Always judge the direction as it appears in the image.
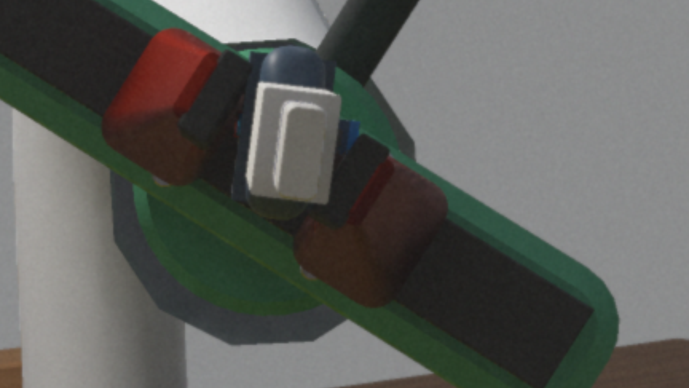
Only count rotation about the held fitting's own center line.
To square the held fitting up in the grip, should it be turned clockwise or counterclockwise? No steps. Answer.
clockwise

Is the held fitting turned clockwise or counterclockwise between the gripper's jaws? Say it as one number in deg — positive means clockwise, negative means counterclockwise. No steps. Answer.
-24.8
